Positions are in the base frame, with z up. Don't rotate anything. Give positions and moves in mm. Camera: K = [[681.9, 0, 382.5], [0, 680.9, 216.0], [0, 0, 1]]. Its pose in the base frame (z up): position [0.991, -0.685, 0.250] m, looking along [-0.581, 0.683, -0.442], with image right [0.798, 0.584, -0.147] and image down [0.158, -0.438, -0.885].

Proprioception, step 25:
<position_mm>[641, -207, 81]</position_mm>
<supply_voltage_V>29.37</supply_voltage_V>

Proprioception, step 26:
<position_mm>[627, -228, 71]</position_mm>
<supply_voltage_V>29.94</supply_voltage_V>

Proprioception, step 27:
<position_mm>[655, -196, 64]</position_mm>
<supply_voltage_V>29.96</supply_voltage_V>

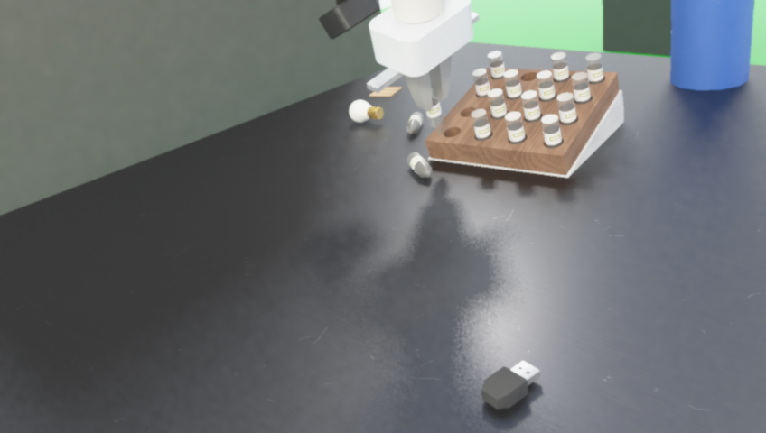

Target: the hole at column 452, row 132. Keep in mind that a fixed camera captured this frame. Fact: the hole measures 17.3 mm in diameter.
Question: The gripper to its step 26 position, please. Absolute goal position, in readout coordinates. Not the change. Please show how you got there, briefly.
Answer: Now at [655, -196, 64]
Move by [-28, -32, 7]
x: 655 - 28 = 627
y: -196 - 32 = -228
z: 64 + 7 = 71
So: [627, -228, 71]
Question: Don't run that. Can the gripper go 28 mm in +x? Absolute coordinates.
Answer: [683, -196, 64]
